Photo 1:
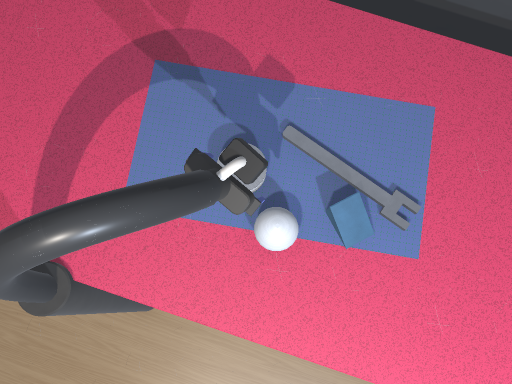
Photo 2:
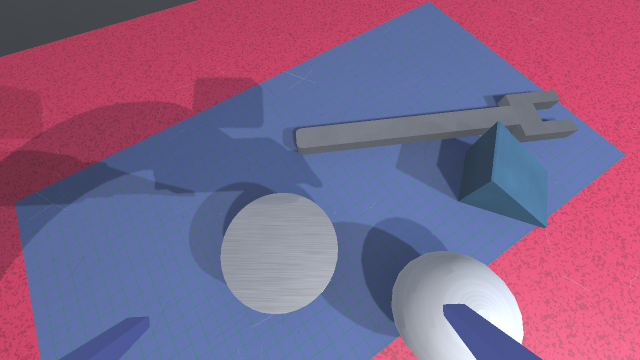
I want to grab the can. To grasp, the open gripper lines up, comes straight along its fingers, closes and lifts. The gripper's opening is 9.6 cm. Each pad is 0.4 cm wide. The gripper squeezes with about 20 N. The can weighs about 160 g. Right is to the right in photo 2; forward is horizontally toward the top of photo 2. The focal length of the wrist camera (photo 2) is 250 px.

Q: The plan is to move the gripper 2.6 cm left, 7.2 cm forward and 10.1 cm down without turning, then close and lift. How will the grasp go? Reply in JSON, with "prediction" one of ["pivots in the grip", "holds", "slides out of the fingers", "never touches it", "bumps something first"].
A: {"prediction": "slides out of the fingers"}
